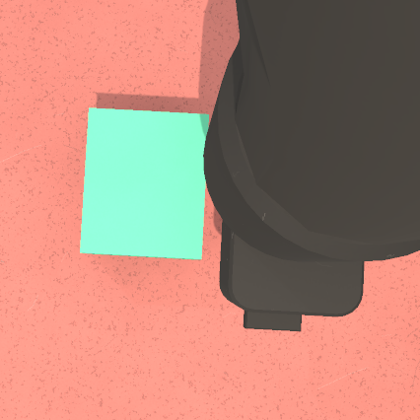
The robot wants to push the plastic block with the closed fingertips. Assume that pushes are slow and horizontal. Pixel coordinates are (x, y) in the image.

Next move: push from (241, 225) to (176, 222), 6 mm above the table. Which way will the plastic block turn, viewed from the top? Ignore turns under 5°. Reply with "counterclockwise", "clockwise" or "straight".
clockwise
